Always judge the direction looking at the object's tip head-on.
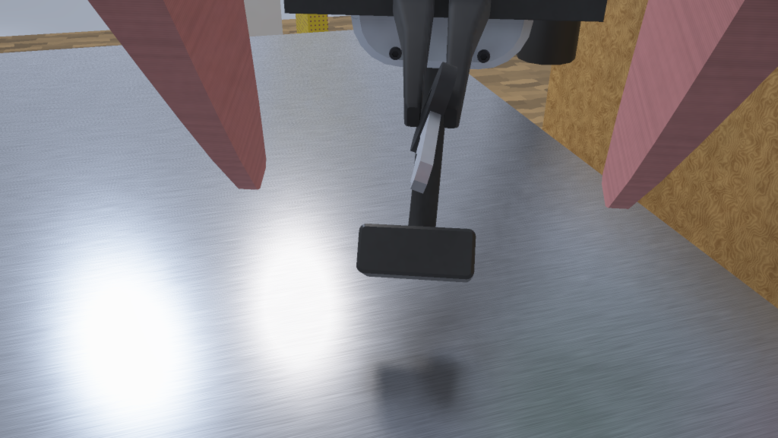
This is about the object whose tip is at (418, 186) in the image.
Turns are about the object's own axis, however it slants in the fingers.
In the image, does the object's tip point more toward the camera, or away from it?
toward
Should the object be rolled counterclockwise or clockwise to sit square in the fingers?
counterclockwise
